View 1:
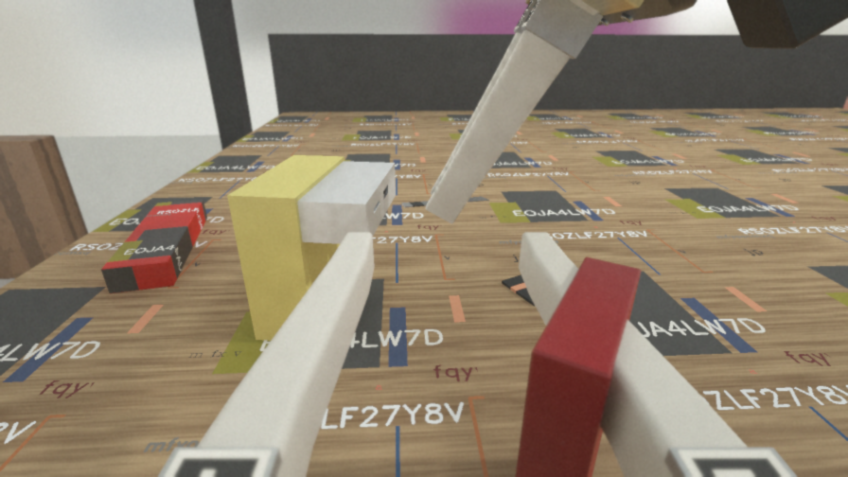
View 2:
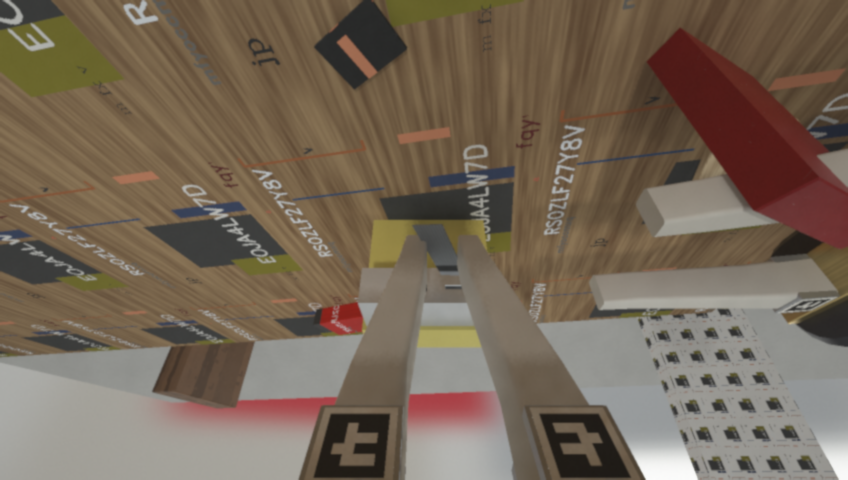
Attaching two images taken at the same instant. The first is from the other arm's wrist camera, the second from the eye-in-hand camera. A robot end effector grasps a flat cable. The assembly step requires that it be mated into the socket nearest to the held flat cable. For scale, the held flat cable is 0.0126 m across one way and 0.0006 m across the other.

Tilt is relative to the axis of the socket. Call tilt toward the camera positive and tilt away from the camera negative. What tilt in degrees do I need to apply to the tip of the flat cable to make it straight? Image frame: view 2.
+5°

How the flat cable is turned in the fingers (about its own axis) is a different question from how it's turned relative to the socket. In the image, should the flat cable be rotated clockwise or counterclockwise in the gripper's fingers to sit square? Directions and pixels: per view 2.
counterclockwise

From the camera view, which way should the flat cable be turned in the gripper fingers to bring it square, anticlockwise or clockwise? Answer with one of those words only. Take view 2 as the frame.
anticlockwise

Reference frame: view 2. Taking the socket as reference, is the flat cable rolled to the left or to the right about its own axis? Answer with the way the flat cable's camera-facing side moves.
left

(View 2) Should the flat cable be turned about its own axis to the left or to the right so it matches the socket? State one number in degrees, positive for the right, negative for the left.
11

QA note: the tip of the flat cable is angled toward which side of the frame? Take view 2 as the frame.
Right

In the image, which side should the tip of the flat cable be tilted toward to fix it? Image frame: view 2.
Left
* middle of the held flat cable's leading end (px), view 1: (403, 205)
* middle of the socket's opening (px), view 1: (376, 206)
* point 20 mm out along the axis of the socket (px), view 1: (416, 207)
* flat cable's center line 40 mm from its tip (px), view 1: (478, 198)
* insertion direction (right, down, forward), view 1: [-0.99, -0.05, 0.11]
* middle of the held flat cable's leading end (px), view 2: (453, 274)
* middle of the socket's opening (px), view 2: (458, 287)
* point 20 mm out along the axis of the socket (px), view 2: (462, 267)
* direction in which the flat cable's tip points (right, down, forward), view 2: [0.31, 0.53, 0.79]
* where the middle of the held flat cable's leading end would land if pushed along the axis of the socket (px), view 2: (451, 286)
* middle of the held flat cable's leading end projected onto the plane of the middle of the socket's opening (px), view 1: (378, 204)

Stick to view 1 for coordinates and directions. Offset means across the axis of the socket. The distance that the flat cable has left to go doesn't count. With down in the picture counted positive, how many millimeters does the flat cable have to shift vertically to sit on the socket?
1.0 mm

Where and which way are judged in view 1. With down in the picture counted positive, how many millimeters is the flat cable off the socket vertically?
-1.0 mm
